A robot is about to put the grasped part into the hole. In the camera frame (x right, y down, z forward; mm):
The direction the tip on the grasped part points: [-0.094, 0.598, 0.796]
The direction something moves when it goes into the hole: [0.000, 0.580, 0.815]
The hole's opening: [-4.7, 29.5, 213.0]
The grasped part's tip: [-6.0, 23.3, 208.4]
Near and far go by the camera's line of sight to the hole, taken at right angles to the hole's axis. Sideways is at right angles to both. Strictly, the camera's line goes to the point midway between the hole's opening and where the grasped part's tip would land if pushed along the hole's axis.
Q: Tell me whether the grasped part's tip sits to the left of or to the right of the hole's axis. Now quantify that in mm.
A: left, 1.2 mm

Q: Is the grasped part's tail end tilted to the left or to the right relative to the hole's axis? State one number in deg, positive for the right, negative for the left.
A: 5.5

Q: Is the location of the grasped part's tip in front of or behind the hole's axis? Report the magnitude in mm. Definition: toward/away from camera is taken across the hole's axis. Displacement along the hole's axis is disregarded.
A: behind, 2.5 mm

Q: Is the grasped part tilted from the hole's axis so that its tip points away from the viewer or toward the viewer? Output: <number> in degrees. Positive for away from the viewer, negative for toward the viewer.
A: -1.2
